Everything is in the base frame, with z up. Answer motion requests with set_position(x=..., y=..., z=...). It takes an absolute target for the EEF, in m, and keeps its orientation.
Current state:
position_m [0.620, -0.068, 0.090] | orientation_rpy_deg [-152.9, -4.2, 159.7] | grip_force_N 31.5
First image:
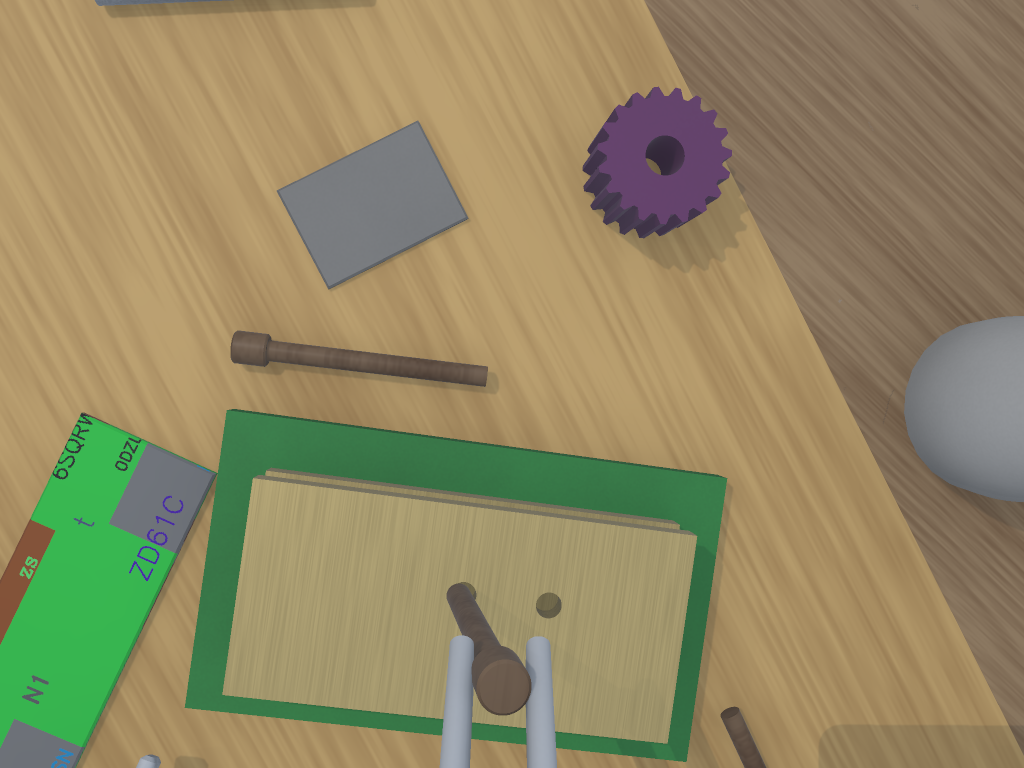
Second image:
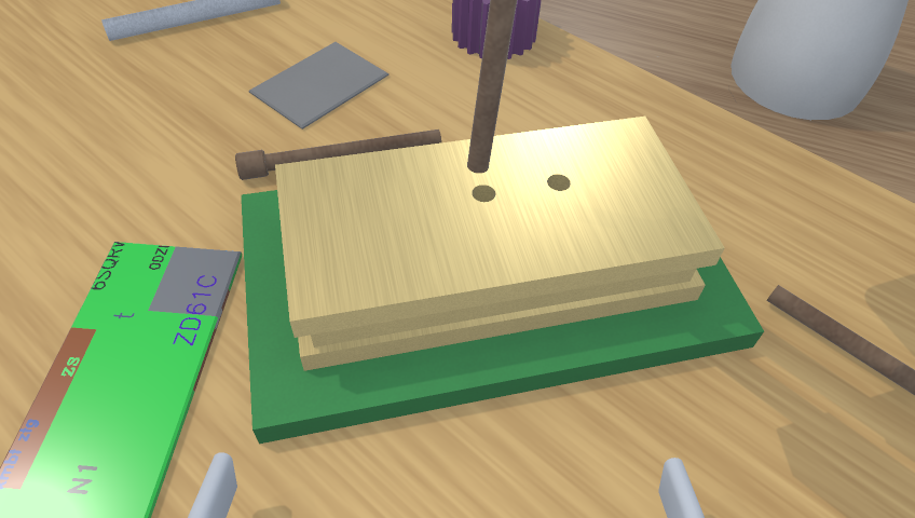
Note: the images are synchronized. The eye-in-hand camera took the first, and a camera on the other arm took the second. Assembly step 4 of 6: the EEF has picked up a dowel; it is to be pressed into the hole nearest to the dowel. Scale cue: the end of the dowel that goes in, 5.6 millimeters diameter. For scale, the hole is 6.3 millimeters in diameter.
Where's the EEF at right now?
[0.620, -0.068, 0.090]
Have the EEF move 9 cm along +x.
set_position(x=0.710, y=-0.068, z=0.090)
